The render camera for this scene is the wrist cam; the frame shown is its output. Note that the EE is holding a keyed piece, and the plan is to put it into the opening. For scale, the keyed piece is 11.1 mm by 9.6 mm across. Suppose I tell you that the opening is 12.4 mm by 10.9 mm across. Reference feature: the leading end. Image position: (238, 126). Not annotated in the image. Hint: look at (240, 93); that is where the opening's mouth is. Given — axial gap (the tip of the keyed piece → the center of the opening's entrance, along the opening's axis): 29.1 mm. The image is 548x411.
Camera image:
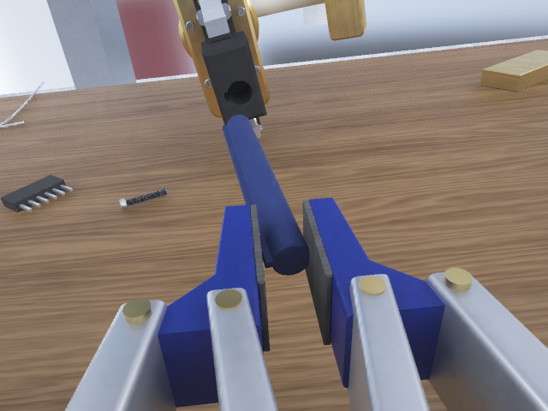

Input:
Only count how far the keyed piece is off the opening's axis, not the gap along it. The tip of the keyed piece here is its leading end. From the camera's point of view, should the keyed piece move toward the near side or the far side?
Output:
Toward the near side.
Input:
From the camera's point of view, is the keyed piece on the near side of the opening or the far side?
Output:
The far side.
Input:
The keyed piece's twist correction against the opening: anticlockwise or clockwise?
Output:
The twist correction is anticlockwise.
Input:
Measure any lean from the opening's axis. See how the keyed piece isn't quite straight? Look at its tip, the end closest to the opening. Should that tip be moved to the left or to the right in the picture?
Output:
Right
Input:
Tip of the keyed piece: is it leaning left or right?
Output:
Left.
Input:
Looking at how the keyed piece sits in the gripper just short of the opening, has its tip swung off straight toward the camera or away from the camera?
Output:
Its tip has swung 2° toward the camera.
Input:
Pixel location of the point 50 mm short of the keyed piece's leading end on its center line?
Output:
(263, 189)
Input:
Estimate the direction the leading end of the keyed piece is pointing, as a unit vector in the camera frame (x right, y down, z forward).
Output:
[-0.22, -0.53, 0.82]
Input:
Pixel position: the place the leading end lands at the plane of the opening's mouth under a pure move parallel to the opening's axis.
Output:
(233, 102)
